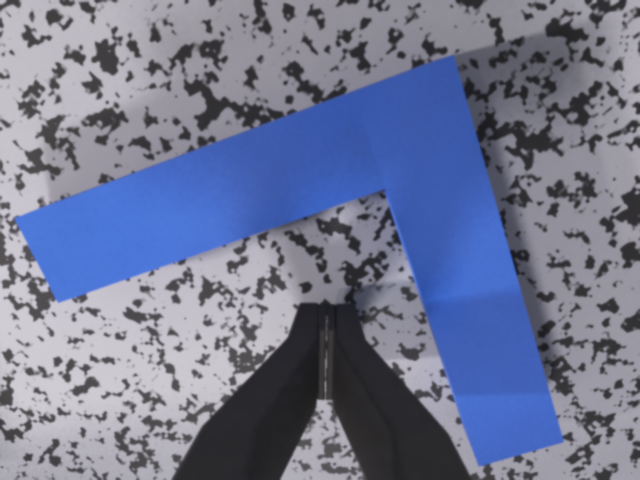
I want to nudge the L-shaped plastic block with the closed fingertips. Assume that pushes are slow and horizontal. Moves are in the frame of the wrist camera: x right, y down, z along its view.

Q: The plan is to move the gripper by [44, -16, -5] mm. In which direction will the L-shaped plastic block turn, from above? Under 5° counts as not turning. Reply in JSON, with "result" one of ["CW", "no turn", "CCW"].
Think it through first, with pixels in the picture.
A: The push goes from [326, 337] to [489, 284].
In the picture, it goes mostly right.
The center of mass is at [345, 237].
The push's line passes below the center of mass.
Pushing right, below the center of mass, turns it counterclockwise.
Answer: {"result": "CCW"}

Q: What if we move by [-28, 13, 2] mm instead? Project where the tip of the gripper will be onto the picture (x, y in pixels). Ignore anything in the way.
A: [228, 383]
